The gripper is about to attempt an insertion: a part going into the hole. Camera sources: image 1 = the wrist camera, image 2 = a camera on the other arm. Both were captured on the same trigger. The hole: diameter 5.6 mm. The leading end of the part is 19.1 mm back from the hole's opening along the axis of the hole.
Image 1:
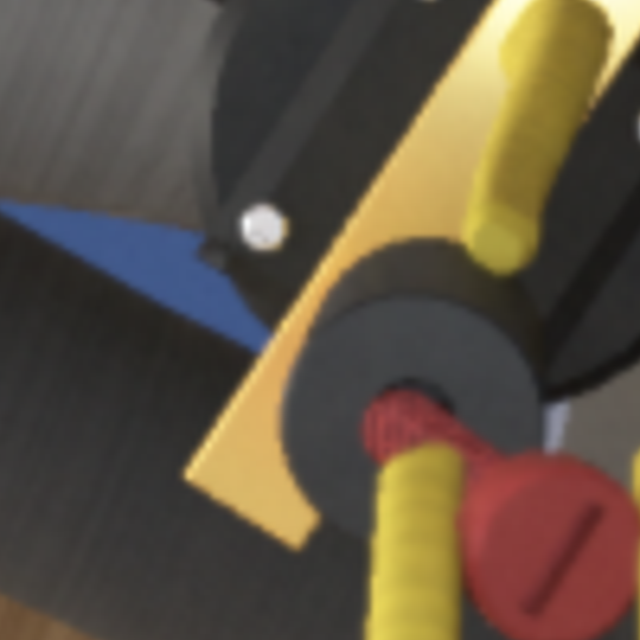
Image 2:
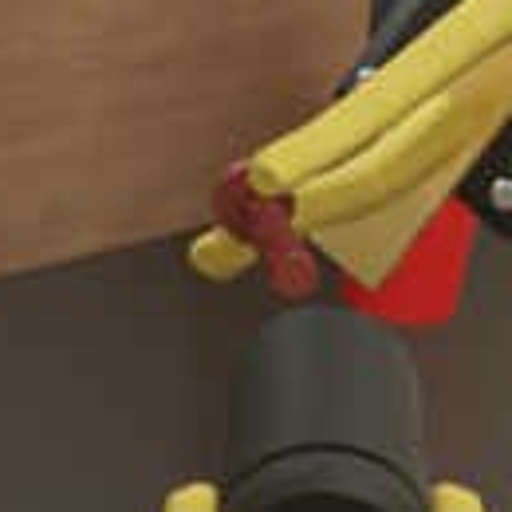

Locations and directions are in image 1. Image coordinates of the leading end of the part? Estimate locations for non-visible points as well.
(400, 428)
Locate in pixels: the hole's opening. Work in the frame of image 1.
(412, 424)
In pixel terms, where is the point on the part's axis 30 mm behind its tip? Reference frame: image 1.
(530, 532)
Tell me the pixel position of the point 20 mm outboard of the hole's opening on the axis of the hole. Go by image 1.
(398, 487)
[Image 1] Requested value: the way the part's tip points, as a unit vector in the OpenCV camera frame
[-0.26, -0.16, 0.95]
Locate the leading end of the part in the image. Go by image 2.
(294, 276)
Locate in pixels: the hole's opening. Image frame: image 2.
(322, 388)
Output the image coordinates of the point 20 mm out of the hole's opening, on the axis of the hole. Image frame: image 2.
(322, 287)
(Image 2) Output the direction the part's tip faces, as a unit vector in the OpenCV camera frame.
[0.15, 0.37, -0.92]
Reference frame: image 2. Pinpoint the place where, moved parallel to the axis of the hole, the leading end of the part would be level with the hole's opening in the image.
(291, 371)
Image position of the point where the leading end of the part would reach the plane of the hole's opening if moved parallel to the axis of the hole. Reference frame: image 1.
(413, 373)
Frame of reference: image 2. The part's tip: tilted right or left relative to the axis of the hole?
Right
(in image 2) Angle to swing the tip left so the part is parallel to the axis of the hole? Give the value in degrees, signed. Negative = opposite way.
9
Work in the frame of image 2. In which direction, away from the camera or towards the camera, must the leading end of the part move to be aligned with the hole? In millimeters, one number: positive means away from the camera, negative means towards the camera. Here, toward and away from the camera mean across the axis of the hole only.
1.8
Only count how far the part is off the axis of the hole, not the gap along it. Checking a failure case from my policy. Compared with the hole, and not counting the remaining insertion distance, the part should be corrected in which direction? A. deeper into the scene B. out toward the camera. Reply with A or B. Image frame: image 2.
A
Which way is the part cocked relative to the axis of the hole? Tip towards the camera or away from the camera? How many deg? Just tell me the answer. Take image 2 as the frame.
Towards, 13°
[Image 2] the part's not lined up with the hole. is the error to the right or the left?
to the left
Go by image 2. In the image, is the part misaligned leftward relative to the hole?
Yes
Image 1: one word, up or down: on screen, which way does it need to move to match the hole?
down
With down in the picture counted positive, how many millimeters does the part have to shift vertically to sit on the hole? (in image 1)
3.5 mm
